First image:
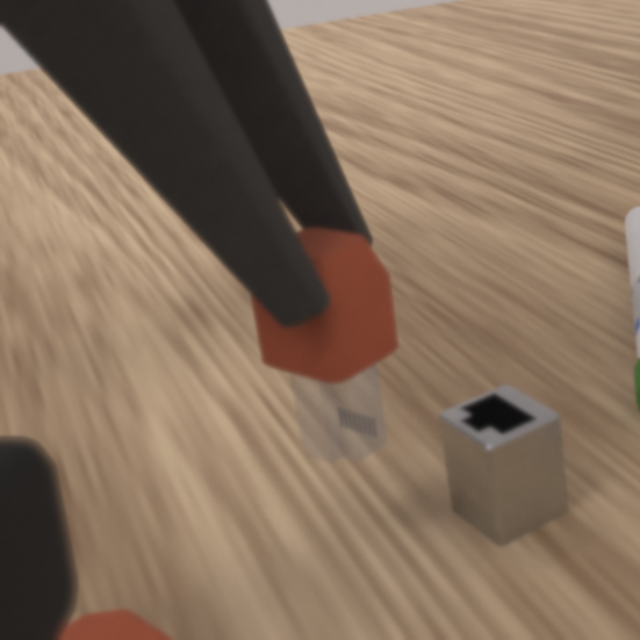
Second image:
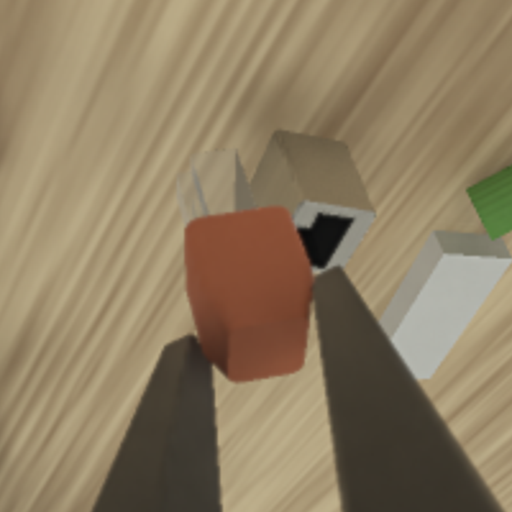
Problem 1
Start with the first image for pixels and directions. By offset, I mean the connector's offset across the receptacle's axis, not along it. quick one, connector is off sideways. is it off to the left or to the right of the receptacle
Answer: to the left
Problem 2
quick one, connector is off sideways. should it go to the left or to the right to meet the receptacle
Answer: to the right
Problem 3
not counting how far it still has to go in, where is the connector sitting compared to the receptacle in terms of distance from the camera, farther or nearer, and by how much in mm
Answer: nearer, 2.3 mm
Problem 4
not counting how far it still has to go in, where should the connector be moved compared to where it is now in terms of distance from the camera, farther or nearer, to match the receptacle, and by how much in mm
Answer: farther, 2.3 mm
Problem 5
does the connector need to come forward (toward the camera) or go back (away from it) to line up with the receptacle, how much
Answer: back, 2.3 mm
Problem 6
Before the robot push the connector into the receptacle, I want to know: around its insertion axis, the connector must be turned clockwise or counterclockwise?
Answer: Clockwise
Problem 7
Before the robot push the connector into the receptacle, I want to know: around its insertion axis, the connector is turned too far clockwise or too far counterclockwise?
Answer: Too far counterclockwise
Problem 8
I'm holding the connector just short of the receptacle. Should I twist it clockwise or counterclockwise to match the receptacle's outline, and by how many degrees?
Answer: Clockwise, 20 degrees.
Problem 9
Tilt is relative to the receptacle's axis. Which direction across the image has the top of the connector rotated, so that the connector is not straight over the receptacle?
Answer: Right
